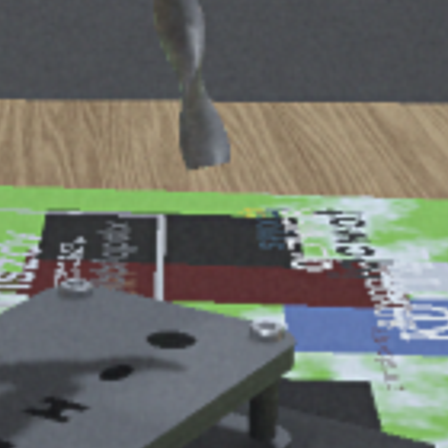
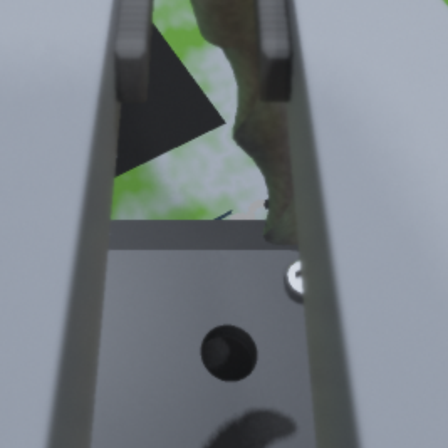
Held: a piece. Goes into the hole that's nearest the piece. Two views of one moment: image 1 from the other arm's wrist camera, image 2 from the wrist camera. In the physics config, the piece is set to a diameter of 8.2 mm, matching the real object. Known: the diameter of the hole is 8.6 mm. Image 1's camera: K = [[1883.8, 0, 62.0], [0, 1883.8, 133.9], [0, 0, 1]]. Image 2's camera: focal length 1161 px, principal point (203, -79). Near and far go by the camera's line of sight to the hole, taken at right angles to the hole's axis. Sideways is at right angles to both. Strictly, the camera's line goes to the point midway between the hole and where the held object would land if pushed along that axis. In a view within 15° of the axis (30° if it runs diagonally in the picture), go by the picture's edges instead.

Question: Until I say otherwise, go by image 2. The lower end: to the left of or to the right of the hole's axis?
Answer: Right
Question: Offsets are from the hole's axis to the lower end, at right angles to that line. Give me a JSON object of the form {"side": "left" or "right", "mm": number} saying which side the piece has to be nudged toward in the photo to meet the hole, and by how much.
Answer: {"side": "left", "mm": 2}
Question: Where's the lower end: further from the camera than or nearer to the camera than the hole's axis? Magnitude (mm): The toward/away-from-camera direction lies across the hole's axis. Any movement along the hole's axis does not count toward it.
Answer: Further, 5 mm
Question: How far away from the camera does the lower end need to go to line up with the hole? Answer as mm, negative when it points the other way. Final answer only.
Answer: -5
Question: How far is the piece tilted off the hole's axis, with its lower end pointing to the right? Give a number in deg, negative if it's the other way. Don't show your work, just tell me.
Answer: 21
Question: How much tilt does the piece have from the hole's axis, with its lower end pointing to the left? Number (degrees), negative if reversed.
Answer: -21
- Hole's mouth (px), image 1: (171, 340)
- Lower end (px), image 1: (208, 166)
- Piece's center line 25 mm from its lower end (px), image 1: (178, 18)
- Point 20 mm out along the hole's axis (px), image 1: (174, 226)
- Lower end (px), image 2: (294, 232)
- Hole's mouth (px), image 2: (229, 352)
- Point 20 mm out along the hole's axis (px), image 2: (252, 293)
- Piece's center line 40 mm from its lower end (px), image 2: (236, 23)
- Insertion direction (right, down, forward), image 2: [-0.14, 0.67, 0.73]
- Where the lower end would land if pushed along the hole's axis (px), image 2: (254, 329)
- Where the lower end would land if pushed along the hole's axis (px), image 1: (202, 338)
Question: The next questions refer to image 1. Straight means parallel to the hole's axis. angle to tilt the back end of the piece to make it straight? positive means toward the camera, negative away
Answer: +16°
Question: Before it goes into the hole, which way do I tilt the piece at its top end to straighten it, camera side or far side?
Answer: Camera side
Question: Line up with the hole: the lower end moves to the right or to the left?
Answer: Left
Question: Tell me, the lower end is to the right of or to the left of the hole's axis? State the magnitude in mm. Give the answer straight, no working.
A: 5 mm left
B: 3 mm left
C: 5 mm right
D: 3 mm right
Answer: C
